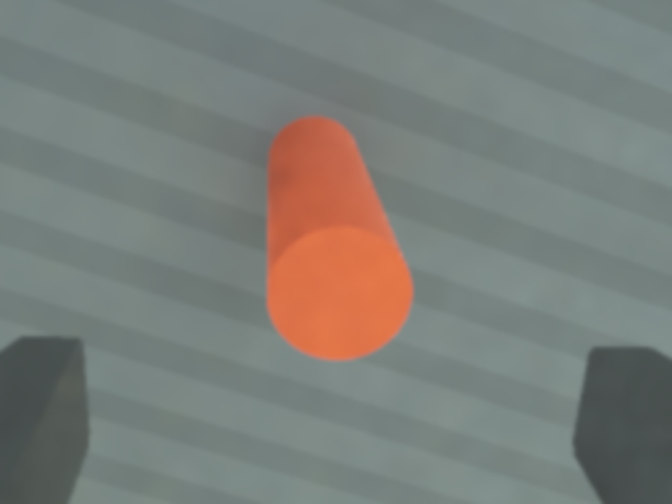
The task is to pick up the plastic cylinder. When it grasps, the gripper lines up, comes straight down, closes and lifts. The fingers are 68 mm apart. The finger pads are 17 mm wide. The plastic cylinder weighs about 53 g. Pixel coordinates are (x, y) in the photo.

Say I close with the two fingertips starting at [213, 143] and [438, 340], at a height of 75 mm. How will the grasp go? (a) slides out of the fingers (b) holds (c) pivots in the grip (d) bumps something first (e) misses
b
